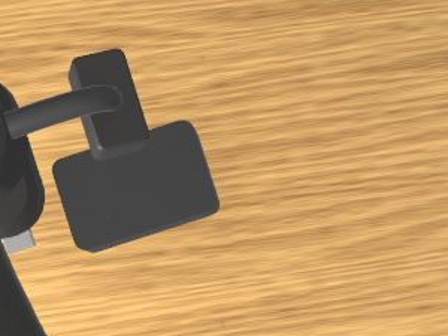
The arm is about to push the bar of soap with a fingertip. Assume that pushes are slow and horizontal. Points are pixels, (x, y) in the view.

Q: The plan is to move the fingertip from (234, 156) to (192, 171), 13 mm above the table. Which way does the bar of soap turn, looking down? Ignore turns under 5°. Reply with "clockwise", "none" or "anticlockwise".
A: none
